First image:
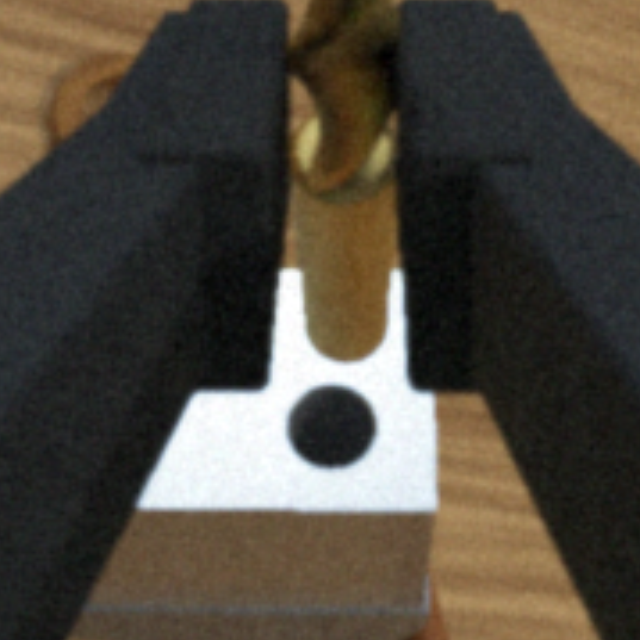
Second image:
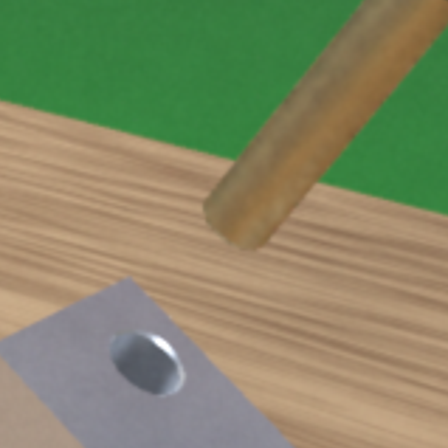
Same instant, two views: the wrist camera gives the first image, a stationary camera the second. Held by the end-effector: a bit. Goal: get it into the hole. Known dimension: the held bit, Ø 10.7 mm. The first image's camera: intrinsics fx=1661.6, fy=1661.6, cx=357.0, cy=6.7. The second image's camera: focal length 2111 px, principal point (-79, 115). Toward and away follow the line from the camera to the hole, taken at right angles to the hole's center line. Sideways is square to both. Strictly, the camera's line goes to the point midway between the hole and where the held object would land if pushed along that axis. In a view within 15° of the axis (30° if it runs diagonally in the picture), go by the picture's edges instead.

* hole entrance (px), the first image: (331, 425)
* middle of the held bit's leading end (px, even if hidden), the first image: (346, 325)
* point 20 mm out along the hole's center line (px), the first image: (330, 356)
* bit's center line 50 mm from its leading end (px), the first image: (343, 143)
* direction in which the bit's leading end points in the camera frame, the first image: [0.00, 0.51, 0.86]
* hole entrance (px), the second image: (146, 361)
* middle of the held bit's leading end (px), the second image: (229, 228)
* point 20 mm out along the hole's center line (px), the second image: (211, 274)
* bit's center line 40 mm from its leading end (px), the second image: (399, 20)
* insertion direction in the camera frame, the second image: [-0.41, 0.70, 0.59]
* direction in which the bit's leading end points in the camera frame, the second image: [-0.50, 0.72, 0.48]
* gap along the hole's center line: 0.0281 m
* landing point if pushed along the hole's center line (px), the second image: (138, 352)
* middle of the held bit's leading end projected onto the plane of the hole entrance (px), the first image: (345, 425)
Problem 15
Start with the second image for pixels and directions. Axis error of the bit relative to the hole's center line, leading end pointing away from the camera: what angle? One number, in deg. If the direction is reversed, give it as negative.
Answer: -8
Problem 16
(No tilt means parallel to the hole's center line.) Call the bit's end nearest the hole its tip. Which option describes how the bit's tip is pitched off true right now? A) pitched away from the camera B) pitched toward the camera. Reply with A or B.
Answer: B
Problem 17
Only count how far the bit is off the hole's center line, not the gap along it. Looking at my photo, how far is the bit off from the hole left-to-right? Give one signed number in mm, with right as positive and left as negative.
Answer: -1.8 mm
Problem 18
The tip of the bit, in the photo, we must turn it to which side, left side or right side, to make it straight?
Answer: right
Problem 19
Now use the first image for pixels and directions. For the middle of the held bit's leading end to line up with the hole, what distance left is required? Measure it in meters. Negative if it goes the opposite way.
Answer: 0.0019
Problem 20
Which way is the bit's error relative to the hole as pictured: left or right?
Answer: Right
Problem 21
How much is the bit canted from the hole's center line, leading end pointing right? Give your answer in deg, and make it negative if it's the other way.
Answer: 1
